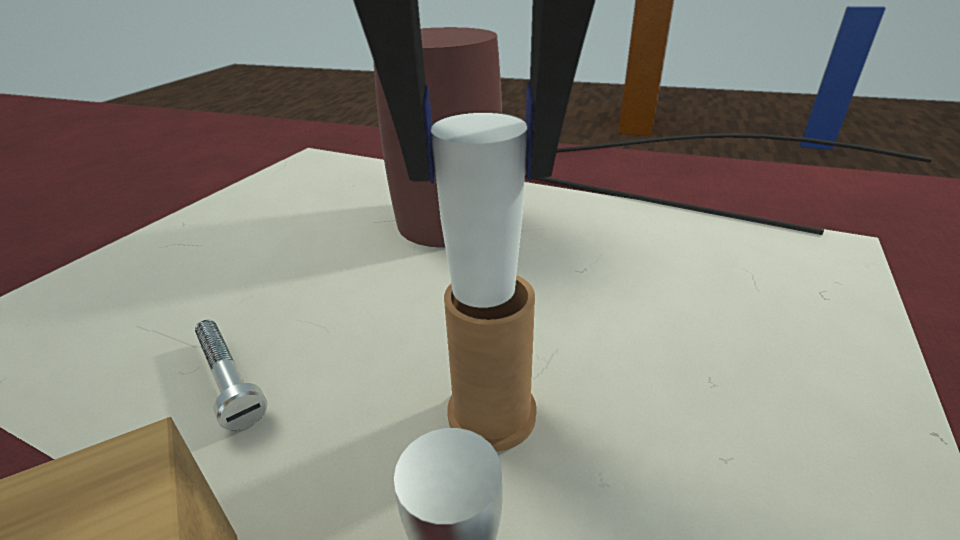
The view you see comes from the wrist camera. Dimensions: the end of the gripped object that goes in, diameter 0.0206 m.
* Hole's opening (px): [489, 295]
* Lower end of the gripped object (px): [483, 288]
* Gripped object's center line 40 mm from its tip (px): [479, 148]
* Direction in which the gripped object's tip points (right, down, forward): [0.03, 0.83, 0.55]
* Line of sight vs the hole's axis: 53 degrees
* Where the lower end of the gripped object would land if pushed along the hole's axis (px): [483, 294]
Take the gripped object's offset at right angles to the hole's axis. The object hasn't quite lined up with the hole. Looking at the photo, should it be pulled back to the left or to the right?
It should be pulled back to the right.
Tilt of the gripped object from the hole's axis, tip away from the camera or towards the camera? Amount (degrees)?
0 degrees
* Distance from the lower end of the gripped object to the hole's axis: 2 mm
